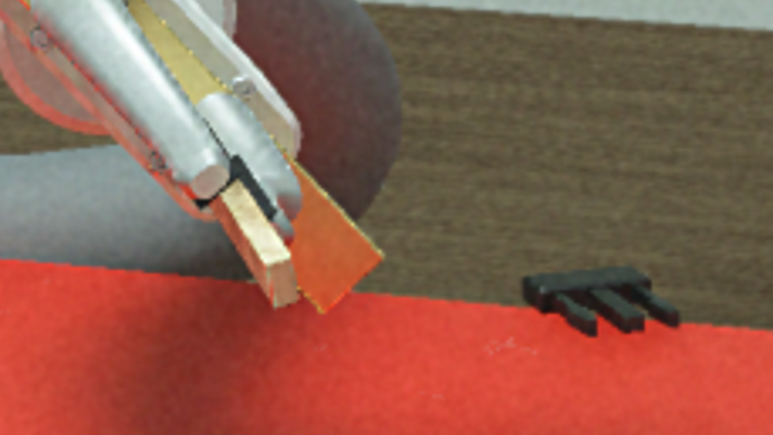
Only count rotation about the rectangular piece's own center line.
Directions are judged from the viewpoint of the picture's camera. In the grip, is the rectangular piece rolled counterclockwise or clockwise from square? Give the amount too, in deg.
29° clockwise
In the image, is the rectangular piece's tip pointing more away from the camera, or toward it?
toward
